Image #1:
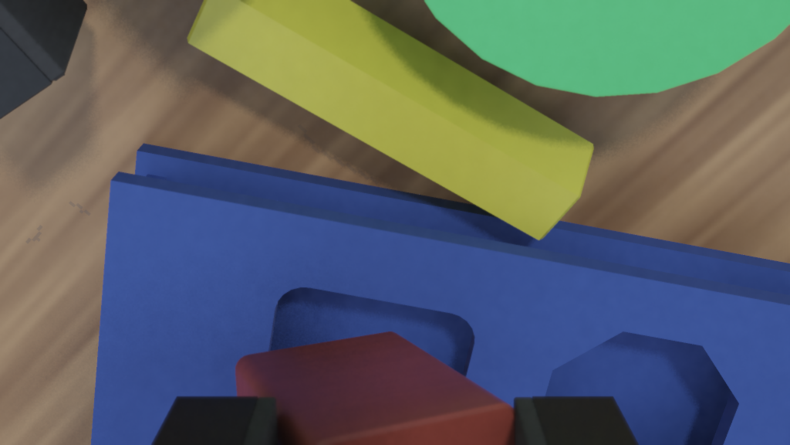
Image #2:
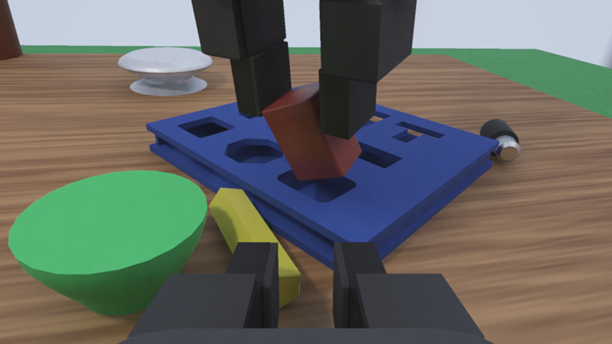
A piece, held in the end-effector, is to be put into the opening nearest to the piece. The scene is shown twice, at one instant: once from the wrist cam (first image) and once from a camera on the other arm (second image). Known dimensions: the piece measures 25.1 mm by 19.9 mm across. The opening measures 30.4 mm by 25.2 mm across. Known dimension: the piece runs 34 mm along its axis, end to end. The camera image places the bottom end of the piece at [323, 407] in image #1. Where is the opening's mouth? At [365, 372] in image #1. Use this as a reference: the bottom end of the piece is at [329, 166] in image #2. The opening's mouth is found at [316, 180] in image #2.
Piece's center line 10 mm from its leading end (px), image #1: [347, 431]
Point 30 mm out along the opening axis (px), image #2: [321, 117]
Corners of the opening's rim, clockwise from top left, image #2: [272, 177], [310, 161], [360, 184], [323, 205]
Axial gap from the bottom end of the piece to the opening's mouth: 9.0 mm
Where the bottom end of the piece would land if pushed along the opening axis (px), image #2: [328, 184]
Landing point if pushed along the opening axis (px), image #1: [329, 374]
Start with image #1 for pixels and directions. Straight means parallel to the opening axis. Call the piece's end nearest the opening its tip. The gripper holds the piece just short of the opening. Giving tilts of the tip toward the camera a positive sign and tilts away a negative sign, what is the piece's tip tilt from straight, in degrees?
-17°
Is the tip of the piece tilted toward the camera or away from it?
away
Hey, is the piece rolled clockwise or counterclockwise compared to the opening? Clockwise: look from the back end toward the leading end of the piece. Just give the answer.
Counterclockwise
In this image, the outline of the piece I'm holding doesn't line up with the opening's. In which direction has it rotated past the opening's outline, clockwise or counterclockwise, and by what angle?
Counterclockwise, 11°.
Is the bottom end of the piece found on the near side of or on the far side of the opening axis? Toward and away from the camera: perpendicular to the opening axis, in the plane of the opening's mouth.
Far side
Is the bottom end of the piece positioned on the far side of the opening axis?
Yes
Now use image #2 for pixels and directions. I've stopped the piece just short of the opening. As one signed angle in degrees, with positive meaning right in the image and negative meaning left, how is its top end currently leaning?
-28°
